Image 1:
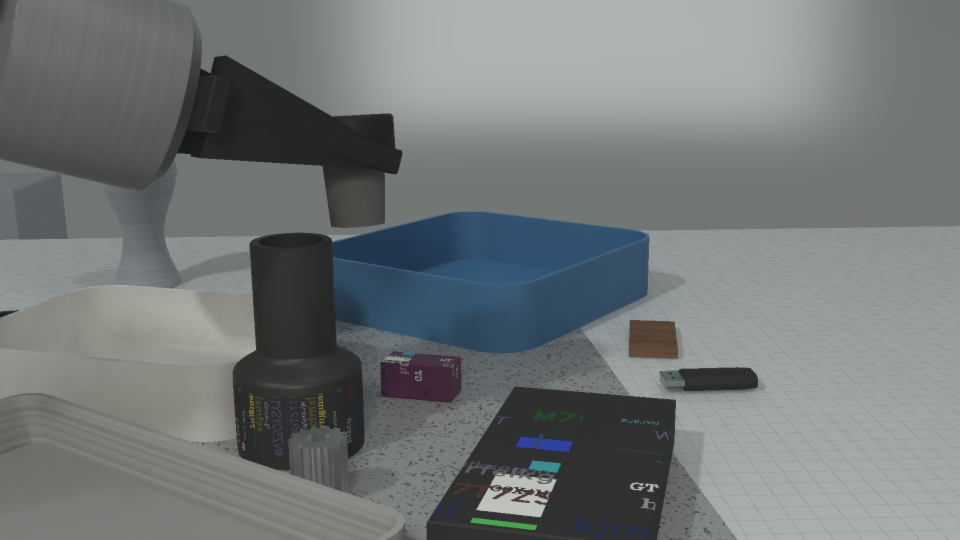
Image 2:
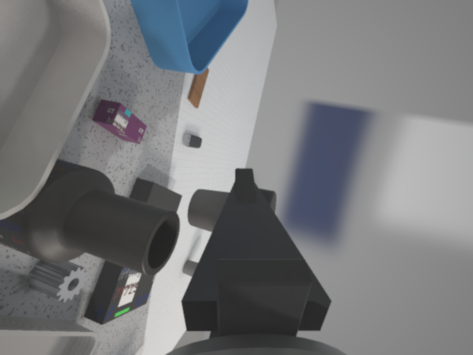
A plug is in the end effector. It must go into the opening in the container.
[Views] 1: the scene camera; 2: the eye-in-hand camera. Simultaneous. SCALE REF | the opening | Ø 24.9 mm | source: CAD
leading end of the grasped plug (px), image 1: (358, 224)
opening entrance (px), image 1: (291, 240)
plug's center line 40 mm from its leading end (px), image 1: (350, 124)
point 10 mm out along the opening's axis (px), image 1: (289, 215)
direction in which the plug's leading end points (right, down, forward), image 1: [0.05, 0.98, 0.17]
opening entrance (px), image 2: (163, 242)
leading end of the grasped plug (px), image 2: (196, 207)
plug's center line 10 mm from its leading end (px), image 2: (212, 210)
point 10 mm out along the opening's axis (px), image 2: (182, 248)
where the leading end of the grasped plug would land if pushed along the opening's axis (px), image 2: (191, 205)
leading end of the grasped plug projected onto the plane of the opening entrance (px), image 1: (358, 231)

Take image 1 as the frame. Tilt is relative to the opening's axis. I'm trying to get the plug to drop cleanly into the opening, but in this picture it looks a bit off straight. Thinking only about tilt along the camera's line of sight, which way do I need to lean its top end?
Toward the camera

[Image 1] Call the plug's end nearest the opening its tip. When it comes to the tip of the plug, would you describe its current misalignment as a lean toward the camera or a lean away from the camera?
Toward

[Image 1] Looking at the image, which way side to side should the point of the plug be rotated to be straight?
Left

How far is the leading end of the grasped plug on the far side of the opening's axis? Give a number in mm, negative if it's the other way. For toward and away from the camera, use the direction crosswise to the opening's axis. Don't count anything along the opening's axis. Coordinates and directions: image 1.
11.9

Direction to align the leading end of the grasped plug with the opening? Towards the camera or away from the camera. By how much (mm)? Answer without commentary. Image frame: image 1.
towards, 11.9 mm

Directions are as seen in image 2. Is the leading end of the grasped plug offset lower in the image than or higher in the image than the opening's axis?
higher

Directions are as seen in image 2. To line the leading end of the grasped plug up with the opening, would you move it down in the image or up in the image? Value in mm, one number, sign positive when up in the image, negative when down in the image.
-22.4
